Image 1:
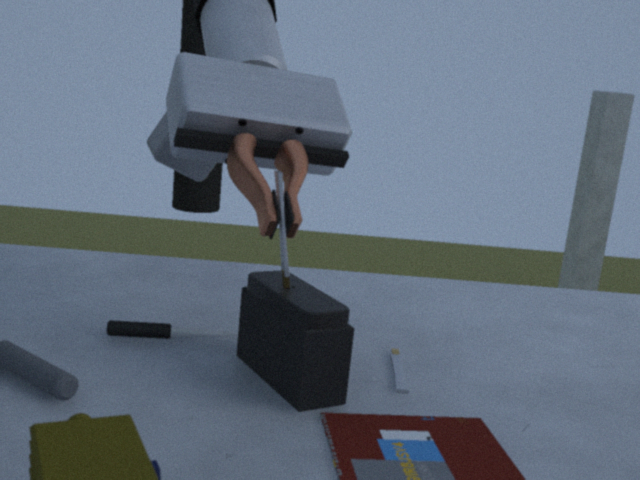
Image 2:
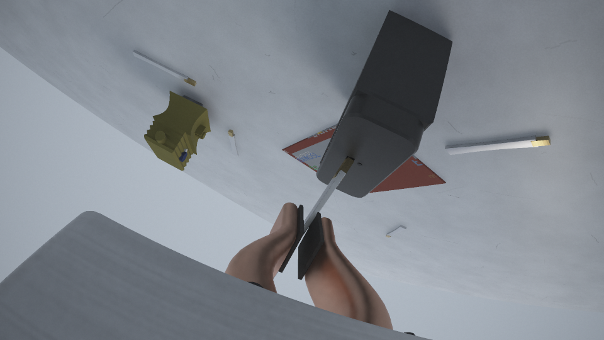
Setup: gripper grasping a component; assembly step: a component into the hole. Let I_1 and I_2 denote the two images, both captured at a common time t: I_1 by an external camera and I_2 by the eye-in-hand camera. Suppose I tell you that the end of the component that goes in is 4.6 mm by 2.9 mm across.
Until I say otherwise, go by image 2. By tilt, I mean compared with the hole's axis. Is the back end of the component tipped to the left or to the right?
left

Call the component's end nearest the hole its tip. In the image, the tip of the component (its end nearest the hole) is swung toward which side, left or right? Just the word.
right

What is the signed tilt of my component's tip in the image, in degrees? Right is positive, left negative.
10°
